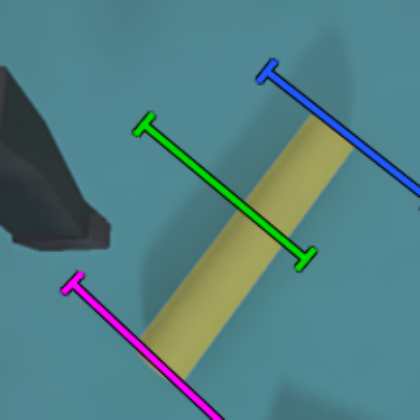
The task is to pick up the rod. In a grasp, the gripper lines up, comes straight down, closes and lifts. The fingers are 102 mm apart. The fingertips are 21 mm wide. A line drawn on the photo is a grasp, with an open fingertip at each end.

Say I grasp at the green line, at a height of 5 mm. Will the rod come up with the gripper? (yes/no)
yes
